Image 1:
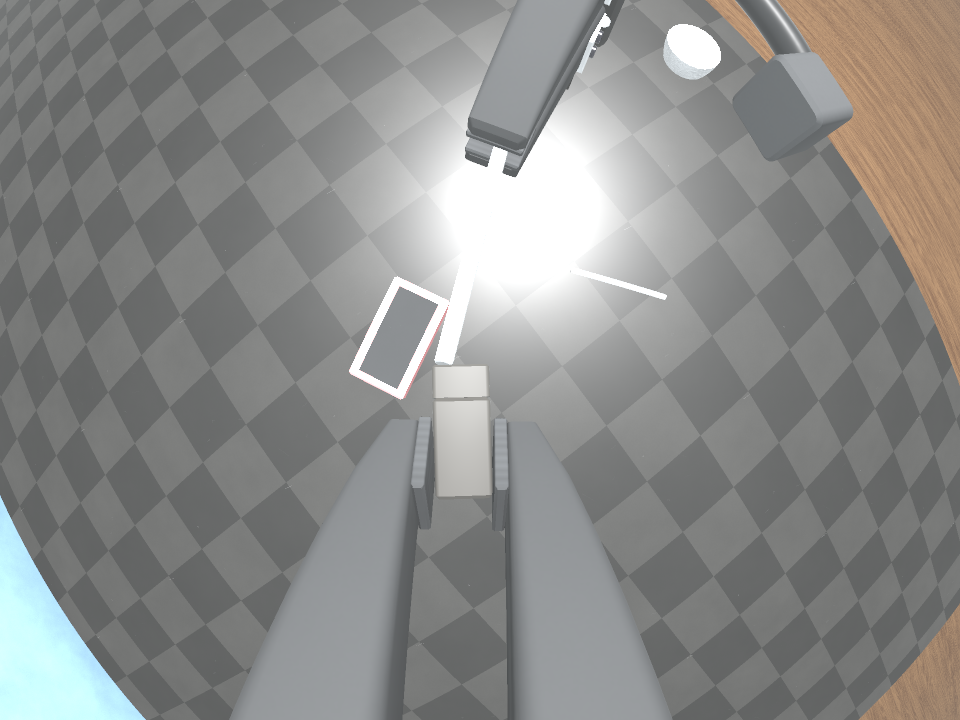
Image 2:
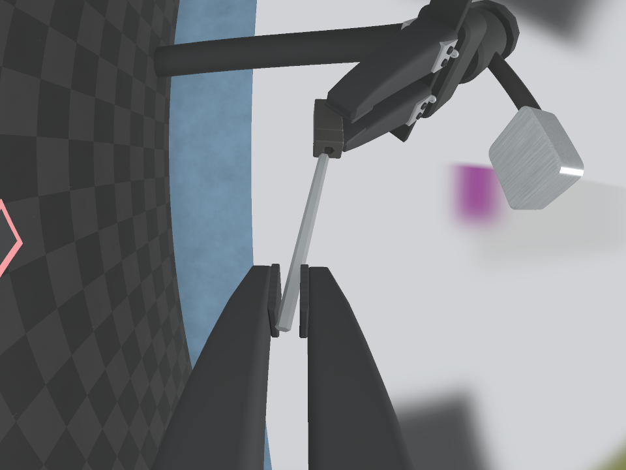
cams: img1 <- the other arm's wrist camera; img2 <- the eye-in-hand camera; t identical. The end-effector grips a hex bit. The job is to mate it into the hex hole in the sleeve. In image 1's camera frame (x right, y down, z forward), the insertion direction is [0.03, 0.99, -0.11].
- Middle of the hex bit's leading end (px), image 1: [443, 364]
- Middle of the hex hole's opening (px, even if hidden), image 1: [460, 367]
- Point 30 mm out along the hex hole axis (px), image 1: [457, 217]
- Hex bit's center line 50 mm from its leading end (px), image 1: [496, 163]
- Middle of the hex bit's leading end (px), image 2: [324, 156]
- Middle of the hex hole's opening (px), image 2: [328, 150]
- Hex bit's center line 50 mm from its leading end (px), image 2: [297, 265]
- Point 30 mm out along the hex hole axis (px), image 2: [329, 221]
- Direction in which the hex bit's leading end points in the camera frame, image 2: [0.17, -0.76, 0.63]
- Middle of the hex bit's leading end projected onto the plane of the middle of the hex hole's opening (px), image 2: [324, 155]
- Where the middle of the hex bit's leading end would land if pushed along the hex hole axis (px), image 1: [443, 367]
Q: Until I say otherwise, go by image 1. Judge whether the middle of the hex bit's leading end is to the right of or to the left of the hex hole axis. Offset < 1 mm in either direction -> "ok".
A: Left
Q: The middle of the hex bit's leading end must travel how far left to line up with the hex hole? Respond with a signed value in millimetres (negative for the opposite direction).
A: -3
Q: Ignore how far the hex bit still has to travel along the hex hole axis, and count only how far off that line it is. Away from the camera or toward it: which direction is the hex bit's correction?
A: Toward the camera.
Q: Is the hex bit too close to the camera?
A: No.
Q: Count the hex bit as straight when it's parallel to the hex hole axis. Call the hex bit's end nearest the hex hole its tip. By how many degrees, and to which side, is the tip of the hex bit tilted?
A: 15° to the left
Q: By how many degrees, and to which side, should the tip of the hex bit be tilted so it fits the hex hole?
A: 15° to the right
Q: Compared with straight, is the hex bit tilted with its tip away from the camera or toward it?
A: It's tilted with its tip toward the camera.
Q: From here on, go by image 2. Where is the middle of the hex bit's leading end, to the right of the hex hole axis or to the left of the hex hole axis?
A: Left
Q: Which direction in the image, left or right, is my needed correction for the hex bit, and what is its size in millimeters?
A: Right, 2 mm
